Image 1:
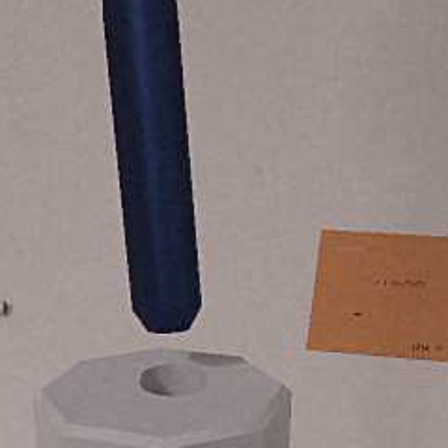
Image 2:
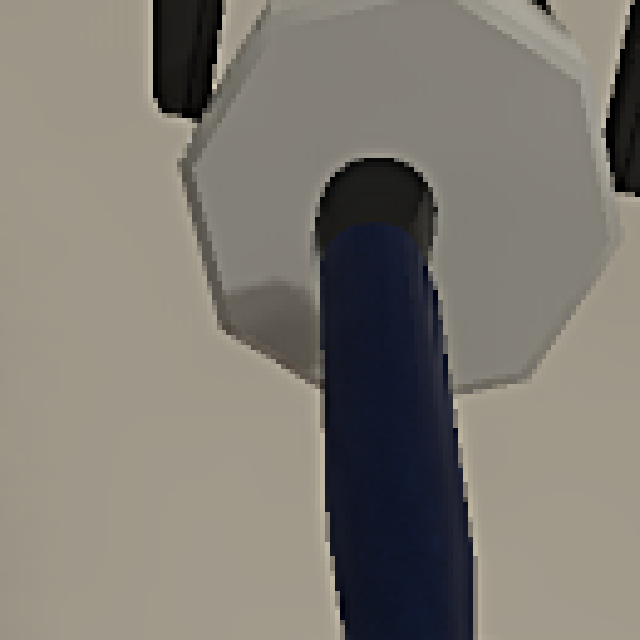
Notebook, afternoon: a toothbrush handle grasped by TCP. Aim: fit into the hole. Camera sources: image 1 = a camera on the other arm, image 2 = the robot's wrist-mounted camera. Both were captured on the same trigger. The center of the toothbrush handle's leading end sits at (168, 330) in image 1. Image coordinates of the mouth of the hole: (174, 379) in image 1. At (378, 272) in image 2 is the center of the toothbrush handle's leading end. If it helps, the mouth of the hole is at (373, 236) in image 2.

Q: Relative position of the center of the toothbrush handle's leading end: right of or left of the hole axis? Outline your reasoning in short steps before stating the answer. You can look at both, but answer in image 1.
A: Leading end at (168, 330), hole at (174, 379)
Gap along the axis ≈ 8.5 mm
Pushed straight in, it lands at (169, 376)
Its miss has a component of 4.6 px left
Scale that way ≈ 5.6 px/mm
Offset = 4.6 / 5.6 = 0.8 mm
So: Left

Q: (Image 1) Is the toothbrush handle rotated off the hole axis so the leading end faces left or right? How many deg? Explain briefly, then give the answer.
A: Leading end at (168, 330)
30 mm back along its center line: (152, 151)
If it were straight, that would be at (165, 151)
The difference has a component of 13.4 px left
At about 6.08 px/mm, that's 13.4 / 6.08 = 2.2 mm
Its tail end leans asin(2.2 / 30) = 4° that way, so its leading end points right
So: 4 degrees right

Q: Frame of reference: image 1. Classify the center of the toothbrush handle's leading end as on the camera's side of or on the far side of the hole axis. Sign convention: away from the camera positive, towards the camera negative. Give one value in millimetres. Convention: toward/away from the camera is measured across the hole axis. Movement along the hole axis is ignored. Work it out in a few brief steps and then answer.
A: Image 1: leading end at (168, 330), hole at (174, 379)
Image 2: leading end at (378, 272), hole at (373, 236)
Let g be the gap along the axis, d the offset away from image 1's camera, and s the offset to the right in image 1
s ≈ -0.8 mm
In image 1 it looks 8.5 mm out along the axis: 0.94 g + 0.35 d = 8.5
In image 2 it looks 3.5 mm out along the axis: 0.21 g + 0.96 d - 0.16 s = 3.5
Solving: g = 8.4 mm, d = 1.7 mm
So: 1.7

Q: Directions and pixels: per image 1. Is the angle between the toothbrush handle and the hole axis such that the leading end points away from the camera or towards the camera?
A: Towards

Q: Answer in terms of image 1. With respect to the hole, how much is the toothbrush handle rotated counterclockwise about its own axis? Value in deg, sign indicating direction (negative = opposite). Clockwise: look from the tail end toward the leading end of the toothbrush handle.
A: 30

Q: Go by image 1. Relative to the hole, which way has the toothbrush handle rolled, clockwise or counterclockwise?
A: Counterclockwise

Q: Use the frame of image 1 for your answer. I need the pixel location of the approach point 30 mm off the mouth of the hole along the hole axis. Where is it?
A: (171, 206)

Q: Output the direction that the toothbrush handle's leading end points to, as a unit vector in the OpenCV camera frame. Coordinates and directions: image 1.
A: [0.09, 0.97, 0.23]

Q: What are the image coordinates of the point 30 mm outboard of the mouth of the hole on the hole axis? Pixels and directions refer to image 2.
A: (372, 308)

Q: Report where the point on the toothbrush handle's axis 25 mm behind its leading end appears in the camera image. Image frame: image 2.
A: (388, 391)

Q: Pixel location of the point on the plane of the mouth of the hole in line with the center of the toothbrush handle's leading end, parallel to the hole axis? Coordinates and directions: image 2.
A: (378, 253)
